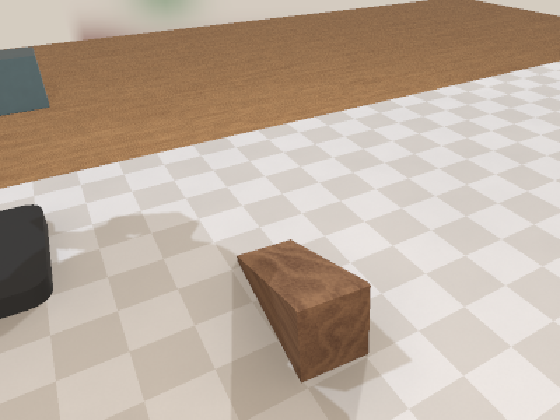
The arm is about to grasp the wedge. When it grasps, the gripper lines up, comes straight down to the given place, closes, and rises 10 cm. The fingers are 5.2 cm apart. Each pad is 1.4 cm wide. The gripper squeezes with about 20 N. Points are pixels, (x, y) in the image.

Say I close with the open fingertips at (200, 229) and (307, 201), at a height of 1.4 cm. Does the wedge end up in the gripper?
No.
